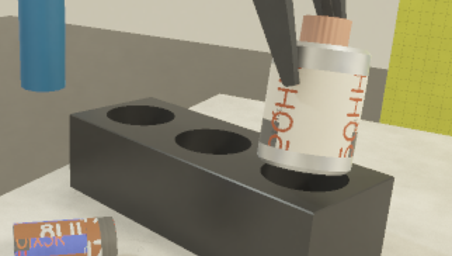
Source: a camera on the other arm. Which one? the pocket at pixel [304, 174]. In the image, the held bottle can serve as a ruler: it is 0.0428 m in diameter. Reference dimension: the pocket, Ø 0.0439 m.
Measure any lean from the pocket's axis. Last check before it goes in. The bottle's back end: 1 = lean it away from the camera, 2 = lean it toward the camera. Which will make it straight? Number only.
2

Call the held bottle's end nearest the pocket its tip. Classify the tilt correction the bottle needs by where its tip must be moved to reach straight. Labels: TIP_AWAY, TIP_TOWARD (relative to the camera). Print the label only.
TIP_AWAY

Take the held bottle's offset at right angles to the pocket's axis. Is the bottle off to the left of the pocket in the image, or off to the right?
It's off to the left.

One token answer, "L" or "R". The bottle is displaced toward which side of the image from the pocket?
L

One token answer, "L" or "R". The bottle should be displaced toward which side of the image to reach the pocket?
R

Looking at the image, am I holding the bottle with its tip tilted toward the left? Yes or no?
Yes

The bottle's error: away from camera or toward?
Toward the camera.
